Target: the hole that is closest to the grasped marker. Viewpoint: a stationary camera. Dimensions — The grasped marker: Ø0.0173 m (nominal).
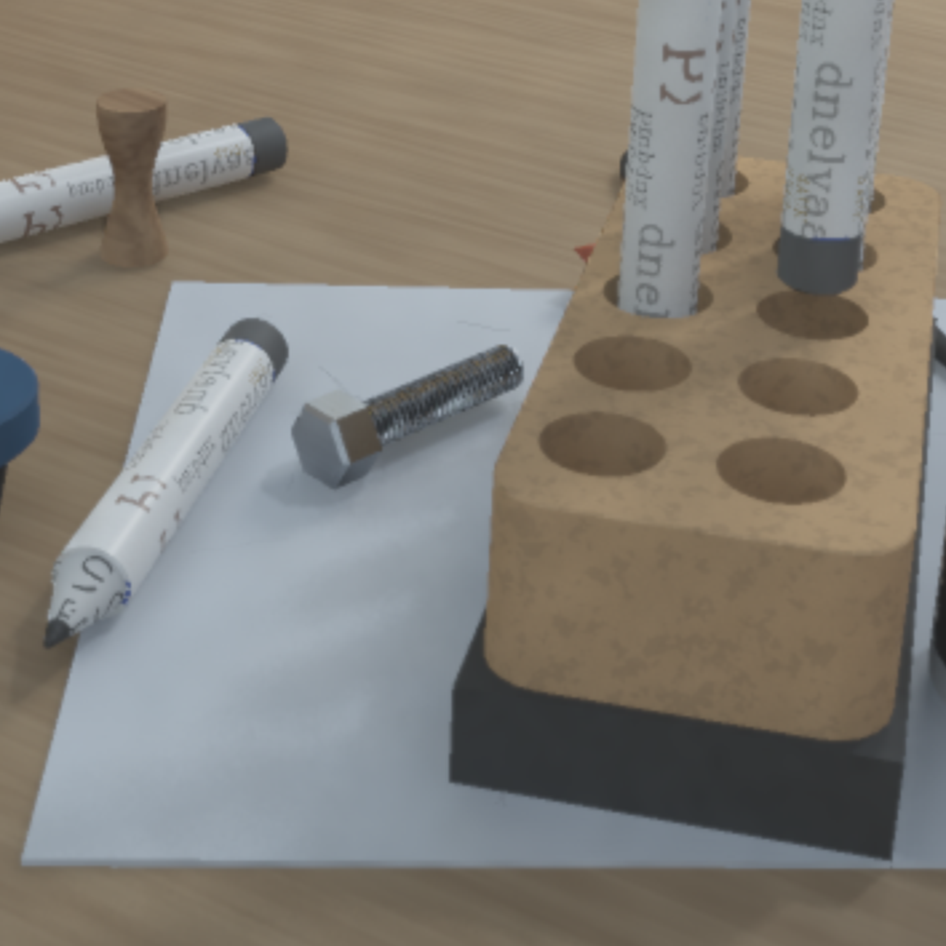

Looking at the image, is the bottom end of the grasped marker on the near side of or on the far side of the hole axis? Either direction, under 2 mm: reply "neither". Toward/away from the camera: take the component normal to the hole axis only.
neither

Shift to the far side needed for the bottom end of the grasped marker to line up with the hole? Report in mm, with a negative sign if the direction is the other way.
-0.4

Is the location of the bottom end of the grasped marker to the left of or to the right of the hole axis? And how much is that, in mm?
Right, 0.1 mm

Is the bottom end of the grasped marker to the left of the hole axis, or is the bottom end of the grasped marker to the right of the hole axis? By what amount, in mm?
Right, 0.1 mm

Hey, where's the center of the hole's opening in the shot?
(812, 314)

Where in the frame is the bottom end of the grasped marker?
(816, 280)

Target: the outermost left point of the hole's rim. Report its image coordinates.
(756, 307)

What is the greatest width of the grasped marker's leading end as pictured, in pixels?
71 px

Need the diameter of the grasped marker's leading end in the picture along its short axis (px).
30 px

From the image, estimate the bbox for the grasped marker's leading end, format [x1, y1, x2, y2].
[781, 265, 852, 295]

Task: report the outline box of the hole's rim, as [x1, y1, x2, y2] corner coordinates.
[756, 289, 868, 340]

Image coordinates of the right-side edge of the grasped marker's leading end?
(852, 284)

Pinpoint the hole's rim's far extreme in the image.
(815, 290)

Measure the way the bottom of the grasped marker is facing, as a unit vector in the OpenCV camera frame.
[-0.05, 0.94, 0.34]

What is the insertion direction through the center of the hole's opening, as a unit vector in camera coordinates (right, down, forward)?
[-0.05, 0.94, 0.34]

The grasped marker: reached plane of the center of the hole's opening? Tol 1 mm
No

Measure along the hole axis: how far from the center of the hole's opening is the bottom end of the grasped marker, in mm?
8.0 mm

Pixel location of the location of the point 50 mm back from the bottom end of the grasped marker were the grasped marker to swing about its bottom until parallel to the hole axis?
(839, 61)

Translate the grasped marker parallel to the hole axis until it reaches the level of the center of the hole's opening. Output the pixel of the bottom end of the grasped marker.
(813, 313)
